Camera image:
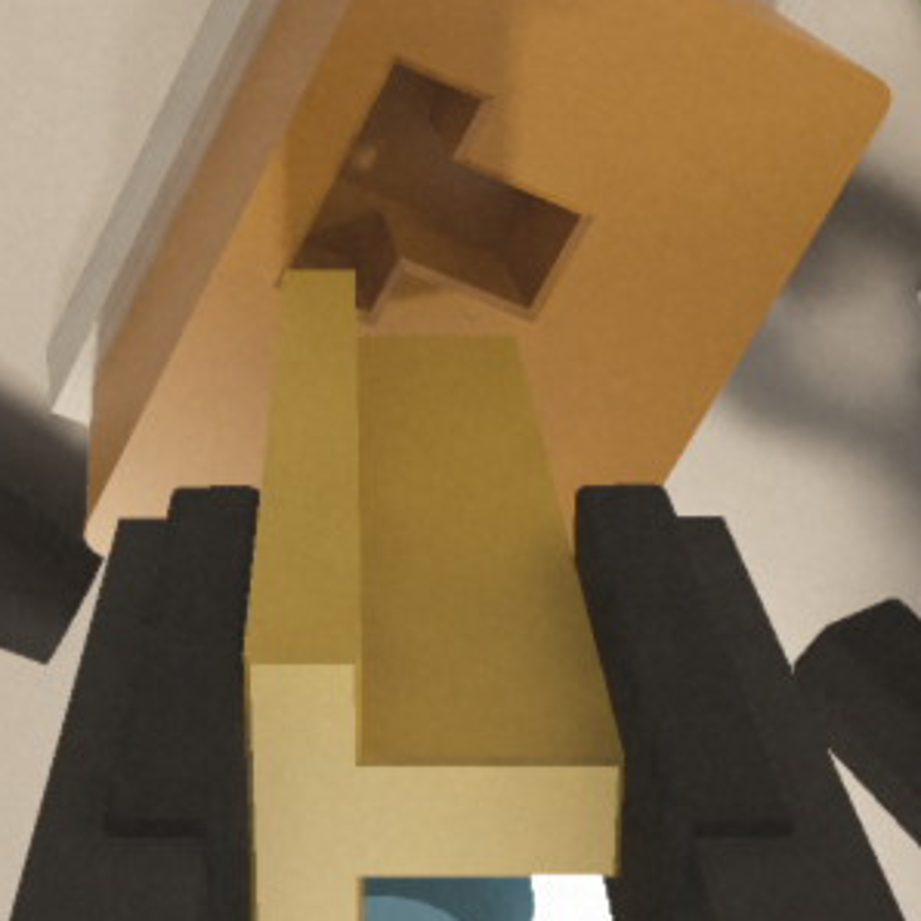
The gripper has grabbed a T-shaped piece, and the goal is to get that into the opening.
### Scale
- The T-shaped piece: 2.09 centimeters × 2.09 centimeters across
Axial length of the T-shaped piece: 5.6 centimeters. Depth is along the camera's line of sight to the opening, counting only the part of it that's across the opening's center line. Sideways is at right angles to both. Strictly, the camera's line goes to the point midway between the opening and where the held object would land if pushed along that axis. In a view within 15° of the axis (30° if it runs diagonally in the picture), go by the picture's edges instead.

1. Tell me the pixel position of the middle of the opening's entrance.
(450, 221)
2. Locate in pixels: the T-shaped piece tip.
(400, 374)
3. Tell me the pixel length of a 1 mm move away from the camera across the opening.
9.5
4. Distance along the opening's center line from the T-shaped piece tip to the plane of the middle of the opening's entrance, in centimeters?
0.82 cm
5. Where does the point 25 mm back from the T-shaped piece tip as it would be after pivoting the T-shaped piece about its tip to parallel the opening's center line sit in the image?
(456, 536)
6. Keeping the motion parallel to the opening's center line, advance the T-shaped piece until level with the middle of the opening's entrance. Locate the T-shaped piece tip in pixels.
(385, 332)
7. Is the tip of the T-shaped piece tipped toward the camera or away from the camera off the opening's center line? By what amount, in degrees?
6 degrees away
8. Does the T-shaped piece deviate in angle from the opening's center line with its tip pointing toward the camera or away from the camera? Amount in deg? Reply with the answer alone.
6 degrees away
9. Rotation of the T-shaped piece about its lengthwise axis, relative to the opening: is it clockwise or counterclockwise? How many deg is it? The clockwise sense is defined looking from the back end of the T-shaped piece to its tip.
27 degrees counterclockwise
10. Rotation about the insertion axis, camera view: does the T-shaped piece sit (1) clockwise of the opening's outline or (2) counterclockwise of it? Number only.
2
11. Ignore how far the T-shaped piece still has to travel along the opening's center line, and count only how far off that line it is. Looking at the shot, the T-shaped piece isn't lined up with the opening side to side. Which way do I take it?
Right
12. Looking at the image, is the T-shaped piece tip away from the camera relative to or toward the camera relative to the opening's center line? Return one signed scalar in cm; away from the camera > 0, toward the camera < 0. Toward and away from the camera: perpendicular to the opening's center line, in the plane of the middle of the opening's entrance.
+0.83
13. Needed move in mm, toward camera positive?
8.3 mm
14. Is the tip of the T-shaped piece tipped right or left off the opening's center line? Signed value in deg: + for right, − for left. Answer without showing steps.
+6
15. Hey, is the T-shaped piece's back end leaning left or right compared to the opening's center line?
left
